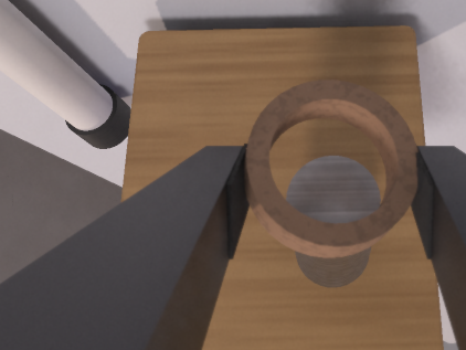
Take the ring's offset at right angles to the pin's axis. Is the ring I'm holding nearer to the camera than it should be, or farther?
It's nearer than it should be.
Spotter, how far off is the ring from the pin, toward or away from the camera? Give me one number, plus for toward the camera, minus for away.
+1 mm
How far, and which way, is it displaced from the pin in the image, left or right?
1 mm left
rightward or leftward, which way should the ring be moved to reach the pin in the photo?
rightward
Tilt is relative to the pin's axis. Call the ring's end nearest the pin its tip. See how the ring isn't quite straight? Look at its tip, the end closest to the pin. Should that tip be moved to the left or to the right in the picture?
Right
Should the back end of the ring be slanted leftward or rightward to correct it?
It should be slanted leftward.
